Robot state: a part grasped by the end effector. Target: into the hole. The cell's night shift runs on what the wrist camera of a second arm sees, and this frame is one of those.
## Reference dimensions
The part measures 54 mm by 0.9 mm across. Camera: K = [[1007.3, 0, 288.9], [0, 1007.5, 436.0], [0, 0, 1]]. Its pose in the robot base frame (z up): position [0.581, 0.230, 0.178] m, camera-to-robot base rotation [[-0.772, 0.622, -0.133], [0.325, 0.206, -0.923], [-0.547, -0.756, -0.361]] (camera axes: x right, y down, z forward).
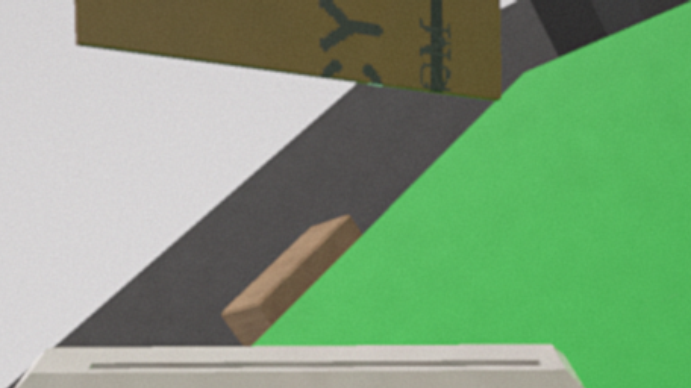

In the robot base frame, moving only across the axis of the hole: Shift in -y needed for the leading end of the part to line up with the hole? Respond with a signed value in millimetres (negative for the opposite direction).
-6
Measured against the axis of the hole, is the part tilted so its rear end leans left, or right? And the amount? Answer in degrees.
0 degrees
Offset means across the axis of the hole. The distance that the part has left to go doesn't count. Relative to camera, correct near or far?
Near
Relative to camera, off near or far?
Far
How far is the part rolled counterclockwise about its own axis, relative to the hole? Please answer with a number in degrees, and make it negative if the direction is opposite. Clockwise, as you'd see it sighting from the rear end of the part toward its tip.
28
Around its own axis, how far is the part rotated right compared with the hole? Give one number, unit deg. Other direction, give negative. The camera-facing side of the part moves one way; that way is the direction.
28
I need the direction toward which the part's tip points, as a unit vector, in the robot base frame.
[0.60, 0.15, -0.78]
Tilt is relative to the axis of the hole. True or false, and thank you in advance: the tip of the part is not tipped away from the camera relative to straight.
True
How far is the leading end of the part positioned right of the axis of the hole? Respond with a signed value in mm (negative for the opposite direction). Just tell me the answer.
0
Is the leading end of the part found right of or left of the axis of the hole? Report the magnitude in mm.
0 mm
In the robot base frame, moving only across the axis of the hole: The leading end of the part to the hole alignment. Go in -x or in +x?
+x
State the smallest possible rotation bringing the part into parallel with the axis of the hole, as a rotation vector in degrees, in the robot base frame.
[-17, 7, -12]
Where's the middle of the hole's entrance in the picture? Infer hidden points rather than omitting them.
x=313, y=364
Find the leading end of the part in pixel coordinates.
x=309, y=76
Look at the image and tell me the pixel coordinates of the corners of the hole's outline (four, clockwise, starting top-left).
x=94, y=362, x=536, y=359, x=540, y=365, x=90, y=368
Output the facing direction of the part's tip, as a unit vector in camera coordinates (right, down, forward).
[0.01, 1.00, 0.06]
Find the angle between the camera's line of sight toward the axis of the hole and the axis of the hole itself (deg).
69
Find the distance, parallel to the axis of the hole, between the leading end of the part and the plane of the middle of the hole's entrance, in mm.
33 mm
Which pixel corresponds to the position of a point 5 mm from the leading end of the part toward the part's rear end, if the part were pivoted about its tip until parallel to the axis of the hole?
x=308, y=29
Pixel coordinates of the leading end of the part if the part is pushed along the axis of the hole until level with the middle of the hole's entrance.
x=311, y=345
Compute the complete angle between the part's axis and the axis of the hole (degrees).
22
